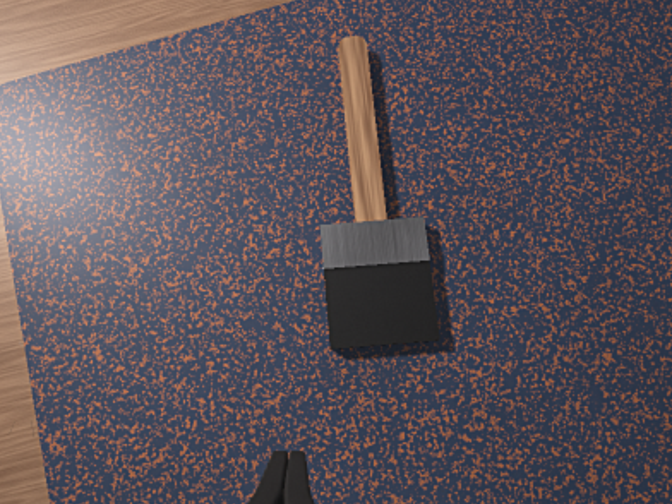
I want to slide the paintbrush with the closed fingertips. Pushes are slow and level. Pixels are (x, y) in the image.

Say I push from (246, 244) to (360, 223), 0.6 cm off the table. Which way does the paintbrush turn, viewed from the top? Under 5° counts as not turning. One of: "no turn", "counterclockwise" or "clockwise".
no turn

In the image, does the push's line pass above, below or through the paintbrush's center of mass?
Through it

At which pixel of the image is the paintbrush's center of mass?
(370, 222)

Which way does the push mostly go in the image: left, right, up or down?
right
